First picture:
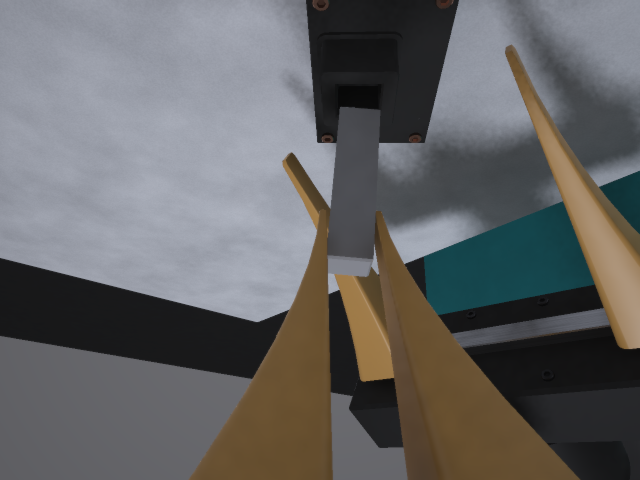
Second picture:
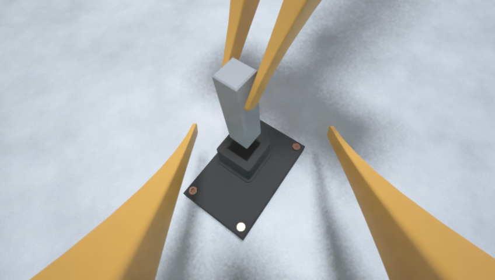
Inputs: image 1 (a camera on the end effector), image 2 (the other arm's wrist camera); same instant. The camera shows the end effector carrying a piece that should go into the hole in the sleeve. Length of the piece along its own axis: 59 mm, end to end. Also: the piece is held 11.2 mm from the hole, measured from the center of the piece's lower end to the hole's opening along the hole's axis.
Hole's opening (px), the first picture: (358, 101)
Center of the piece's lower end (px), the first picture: (358, 120)
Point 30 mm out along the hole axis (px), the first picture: (358, 164)
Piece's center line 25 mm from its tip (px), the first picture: (354, 176)
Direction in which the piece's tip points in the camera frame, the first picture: [0.09, -0.90, 0.42]
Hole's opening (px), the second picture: (244, 145)
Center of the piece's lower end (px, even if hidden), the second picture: (245, 135)
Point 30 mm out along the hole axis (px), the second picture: (242, 123)
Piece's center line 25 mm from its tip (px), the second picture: (241, 114)
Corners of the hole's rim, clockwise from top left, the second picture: (241, 131), (260, 142), (246, 160), (227, 147)
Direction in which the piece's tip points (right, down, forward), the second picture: [0.08, 0.46, 0.89]
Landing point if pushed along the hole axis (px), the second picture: (245, 143)
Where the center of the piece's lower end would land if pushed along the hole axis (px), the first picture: (358, 97)
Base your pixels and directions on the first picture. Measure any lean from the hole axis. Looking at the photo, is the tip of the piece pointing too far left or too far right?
It's pointing too far right.
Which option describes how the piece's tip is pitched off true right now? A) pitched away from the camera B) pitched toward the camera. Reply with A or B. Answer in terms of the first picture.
B
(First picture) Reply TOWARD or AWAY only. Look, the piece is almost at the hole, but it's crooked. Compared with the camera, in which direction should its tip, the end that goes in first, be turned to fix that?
AWAY
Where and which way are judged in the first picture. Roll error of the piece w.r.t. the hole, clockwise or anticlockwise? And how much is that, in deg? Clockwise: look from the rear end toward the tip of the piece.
3 deg clockwise
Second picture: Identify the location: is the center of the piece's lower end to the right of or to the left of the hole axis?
Right
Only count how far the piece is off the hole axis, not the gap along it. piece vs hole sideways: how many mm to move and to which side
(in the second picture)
1 mm, left
